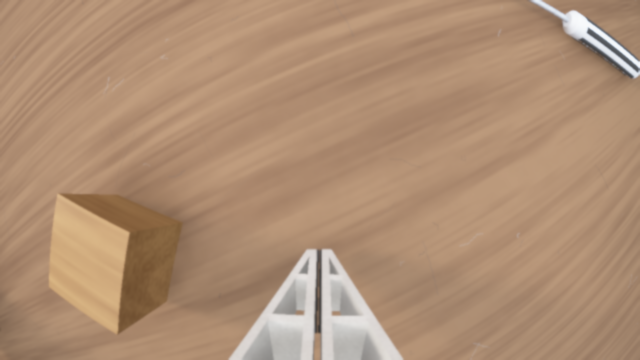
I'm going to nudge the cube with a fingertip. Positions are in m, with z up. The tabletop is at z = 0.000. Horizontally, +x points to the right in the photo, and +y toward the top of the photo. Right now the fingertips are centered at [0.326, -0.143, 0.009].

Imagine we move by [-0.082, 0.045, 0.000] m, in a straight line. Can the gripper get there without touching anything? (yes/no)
no

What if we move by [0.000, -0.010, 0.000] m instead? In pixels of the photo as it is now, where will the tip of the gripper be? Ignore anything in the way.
[319, 287]
